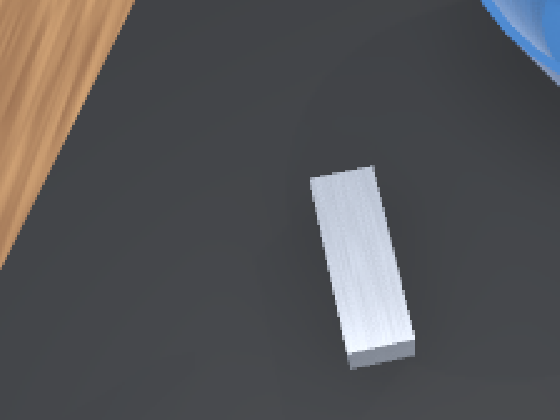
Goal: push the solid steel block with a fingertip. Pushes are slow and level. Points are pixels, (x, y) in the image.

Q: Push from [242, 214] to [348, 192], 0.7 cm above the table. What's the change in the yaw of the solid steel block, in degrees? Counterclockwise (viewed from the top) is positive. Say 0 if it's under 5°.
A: -26
